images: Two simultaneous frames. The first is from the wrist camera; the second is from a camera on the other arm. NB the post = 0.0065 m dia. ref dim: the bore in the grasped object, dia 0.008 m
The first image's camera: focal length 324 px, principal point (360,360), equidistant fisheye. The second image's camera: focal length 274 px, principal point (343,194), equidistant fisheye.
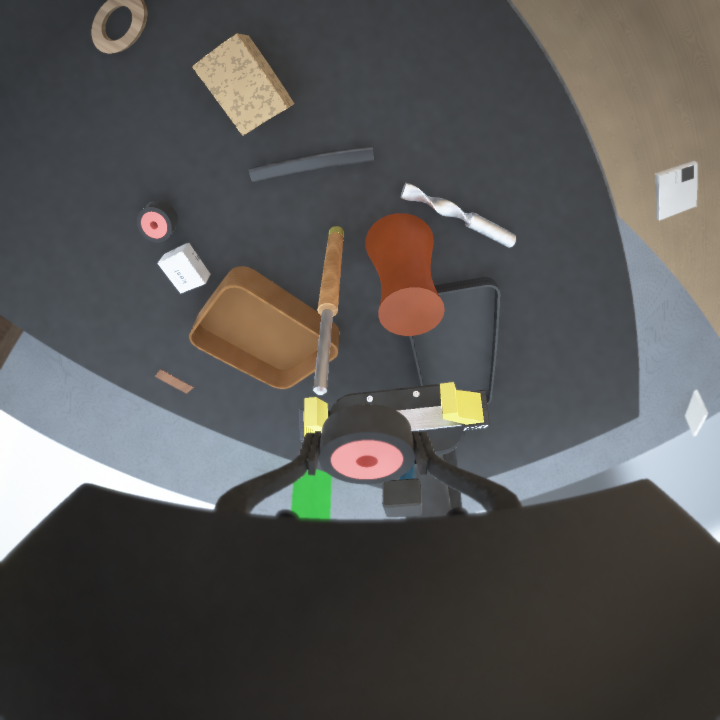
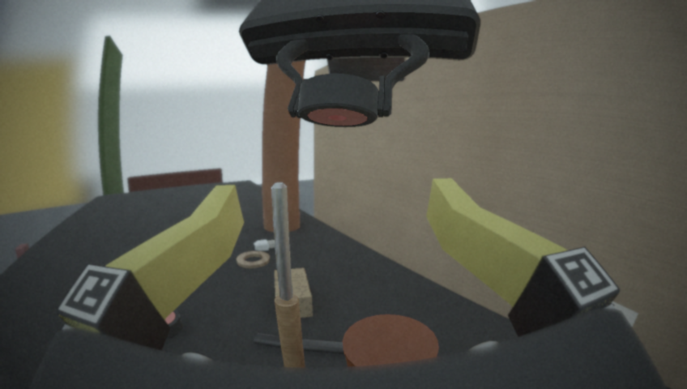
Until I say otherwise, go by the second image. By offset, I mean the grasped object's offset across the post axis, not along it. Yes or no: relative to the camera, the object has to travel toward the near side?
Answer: Yes
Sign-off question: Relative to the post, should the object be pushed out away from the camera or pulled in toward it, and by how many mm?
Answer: In toward the camera, 6.7 mm
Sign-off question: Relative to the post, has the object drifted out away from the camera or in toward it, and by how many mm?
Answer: Out away from the camera, 6.7 mm
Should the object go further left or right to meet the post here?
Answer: left
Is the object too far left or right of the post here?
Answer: right
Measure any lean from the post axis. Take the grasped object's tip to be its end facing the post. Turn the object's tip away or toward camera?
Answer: away
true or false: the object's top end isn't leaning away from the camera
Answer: false
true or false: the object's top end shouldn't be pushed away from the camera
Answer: true
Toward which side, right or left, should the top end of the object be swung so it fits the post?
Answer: left
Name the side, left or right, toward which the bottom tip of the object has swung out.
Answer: left
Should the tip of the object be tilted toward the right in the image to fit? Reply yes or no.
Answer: yes
